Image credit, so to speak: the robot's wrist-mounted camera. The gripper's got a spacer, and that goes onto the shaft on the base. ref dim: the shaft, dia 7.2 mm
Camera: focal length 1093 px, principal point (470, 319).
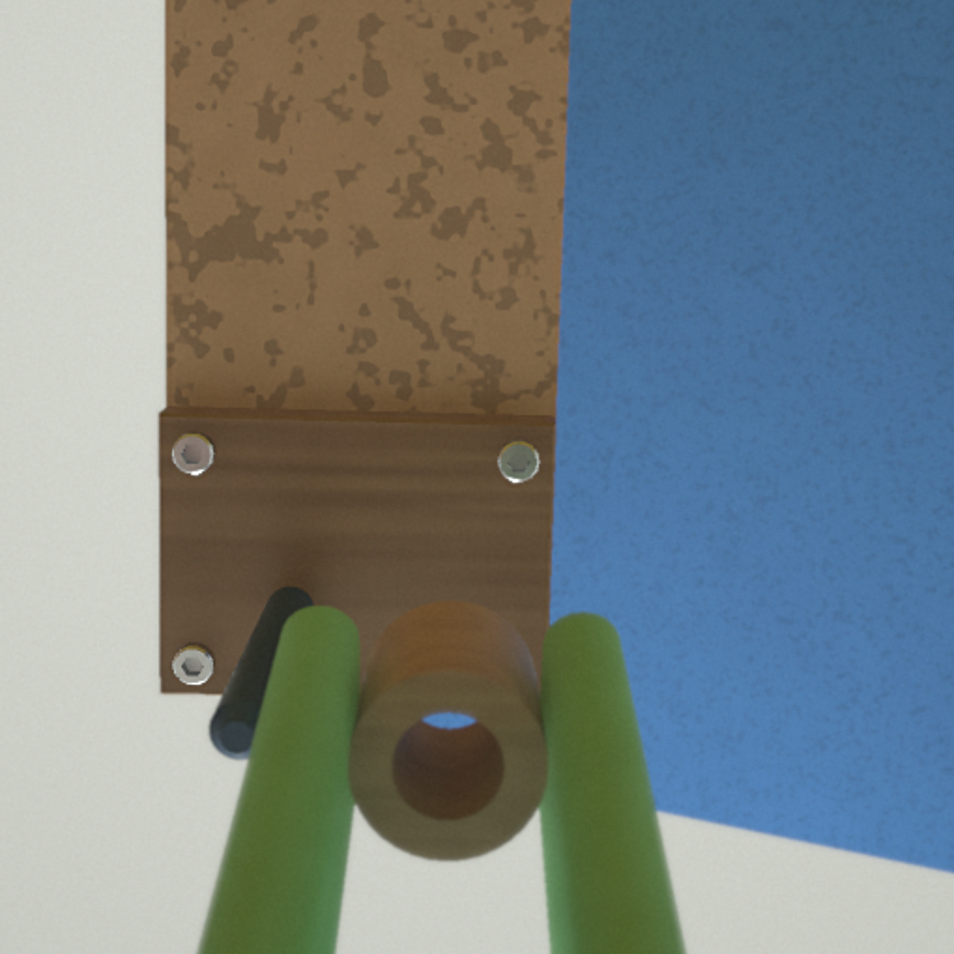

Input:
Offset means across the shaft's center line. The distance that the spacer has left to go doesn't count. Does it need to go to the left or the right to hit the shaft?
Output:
left
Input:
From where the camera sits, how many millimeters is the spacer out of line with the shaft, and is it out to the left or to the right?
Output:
21.1 mm, to the right
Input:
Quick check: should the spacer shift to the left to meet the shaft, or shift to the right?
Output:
It should shift to the left.
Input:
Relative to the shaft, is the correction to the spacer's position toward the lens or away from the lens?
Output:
Away from the lens
